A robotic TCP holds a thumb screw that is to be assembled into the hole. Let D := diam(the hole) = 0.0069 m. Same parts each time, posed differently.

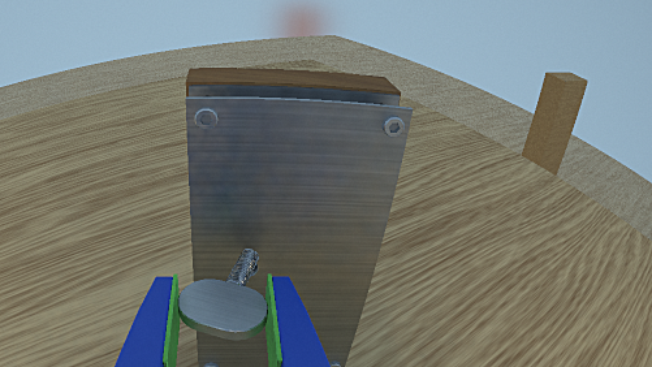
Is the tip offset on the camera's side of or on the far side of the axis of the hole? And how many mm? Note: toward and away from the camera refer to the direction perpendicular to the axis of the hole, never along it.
Camera's side, 9 mm

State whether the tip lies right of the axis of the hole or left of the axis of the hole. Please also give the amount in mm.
Right, 1 mm

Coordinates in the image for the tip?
(250, 255)

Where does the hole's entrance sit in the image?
(247, 268)

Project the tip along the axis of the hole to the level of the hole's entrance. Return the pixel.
(249, 247)

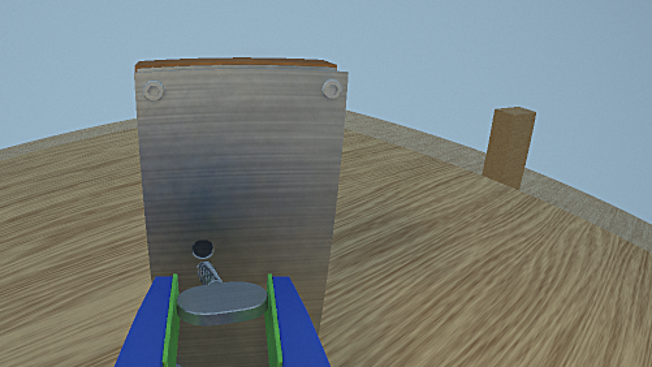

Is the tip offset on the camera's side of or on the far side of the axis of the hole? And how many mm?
Far side, 3 mm

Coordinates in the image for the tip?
(205, 269)

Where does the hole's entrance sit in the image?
(203, 249)

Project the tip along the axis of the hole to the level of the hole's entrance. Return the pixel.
(203, 257)

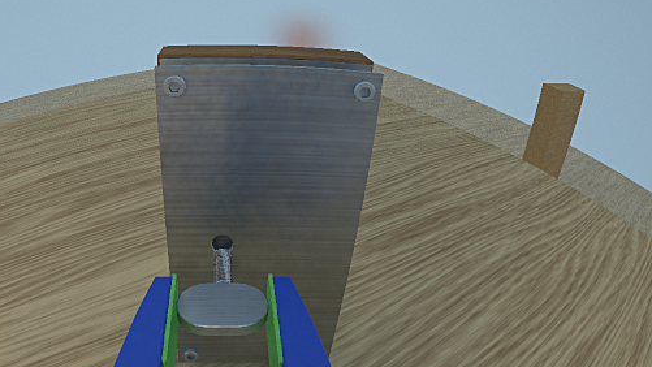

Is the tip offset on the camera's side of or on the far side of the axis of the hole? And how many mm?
0 mm

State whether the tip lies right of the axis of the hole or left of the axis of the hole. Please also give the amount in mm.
0 mm

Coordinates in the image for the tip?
(222, 255)

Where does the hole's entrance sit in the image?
(222, 244)

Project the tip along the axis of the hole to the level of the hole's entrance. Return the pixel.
(222, 244)

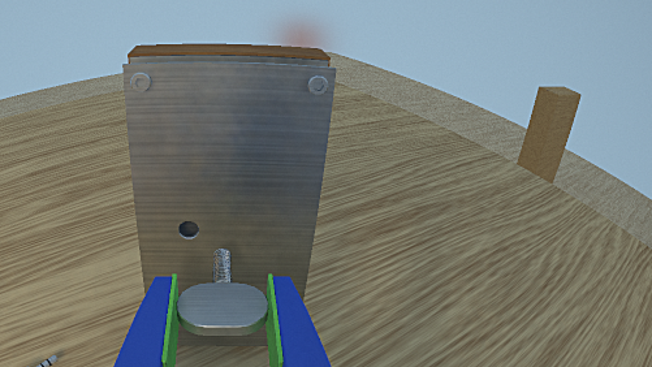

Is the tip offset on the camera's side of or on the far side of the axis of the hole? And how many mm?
Camera's side, 2 mm

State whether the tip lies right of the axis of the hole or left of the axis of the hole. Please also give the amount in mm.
Right, 12 mm

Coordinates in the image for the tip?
(222, 255)

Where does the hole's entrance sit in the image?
(188, 230)

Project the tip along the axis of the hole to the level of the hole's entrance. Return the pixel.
(222, 226)

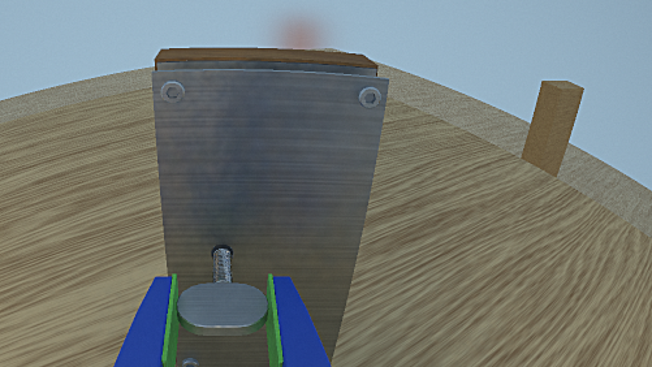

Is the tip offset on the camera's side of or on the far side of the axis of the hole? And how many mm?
0 mm

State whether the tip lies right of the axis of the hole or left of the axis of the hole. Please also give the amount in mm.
0 mm

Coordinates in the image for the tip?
(222, 255)

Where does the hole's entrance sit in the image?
(222, 253)

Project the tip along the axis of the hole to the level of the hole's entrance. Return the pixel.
(222, 253)

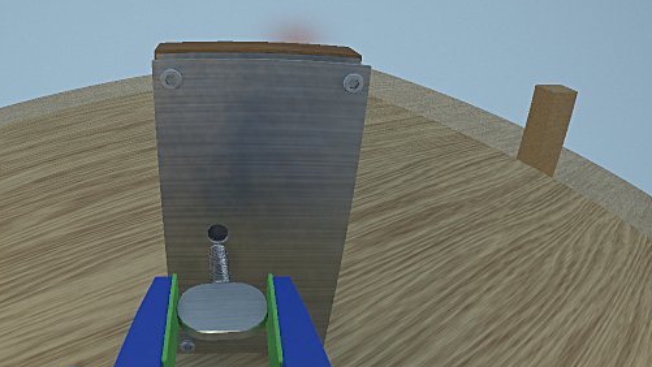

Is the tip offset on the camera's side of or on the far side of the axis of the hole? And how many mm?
Camera's side, 1 mm

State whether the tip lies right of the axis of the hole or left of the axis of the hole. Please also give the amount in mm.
0 mm

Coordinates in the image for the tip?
(218, 250)

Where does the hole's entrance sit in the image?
(217, 233)

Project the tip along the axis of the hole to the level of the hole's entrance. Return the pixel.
(217, 230)

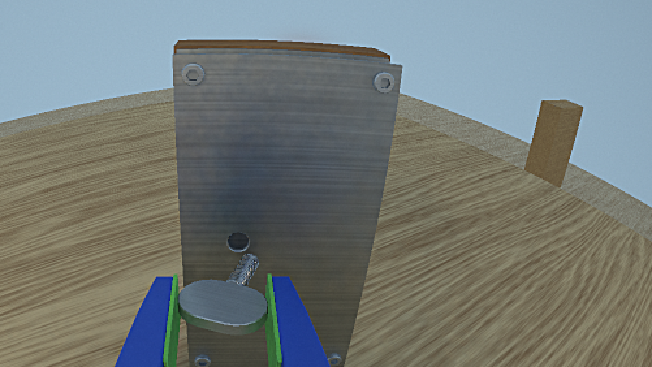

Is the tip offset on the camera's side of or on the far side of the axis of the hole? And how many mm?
Far side, 5 mm

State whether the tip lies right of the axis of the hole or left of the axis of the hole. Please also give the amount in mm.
Right, 4 mm

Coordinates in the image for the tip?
(250, 261)

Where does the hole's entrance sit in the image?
(238, 242)

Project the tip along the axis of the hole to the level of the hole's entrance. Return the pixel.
(250, 255)

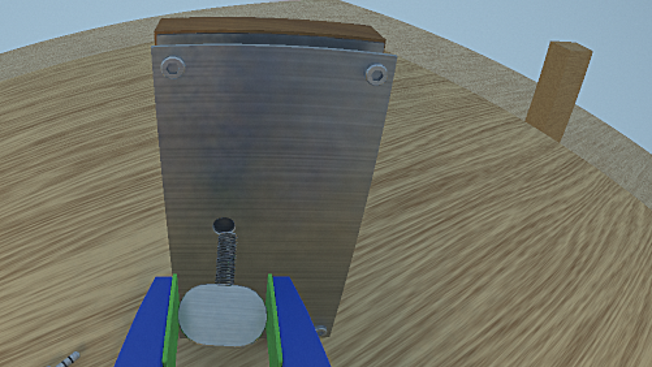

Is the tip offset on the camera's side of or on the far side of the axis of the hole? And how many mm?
Camera's side, 4 mm

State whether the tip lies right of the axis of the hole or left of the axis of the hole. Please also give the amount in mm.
Right, 1 mm

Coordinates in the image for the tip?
(227, 235)

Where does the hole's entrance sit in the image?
(224, 226)

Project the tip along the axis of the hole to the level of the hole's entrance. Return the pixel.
(227, 216)
